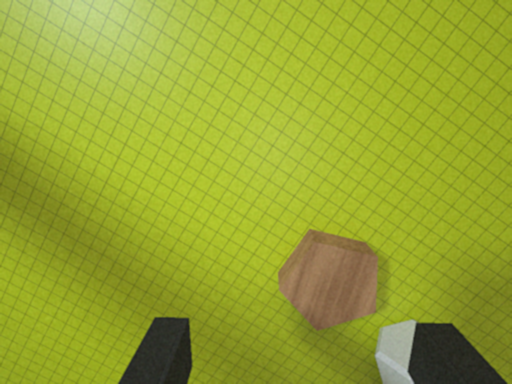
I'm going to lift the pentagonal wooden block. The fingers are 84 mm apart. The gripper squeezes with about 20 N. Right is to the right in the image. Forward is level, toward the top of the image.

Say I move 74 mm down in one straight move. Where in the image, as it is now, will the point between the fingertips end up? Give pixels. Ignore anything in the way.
(285, 253)

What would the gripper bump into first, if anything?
The pentagonal wooden block

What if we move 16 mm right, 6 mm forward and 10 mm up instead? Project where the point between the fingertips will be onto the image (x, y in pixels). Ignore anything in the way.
(351, 355)
